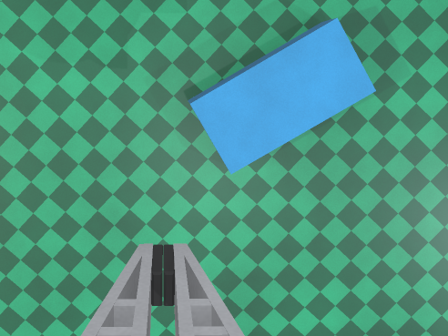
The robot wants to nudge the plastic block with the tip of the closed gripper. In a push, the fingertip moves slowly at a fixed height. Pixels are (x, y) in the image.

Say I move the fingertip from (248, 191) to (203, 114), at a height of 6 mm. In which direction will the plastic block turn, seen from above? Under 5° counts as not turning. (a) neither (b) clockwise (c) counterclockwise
b
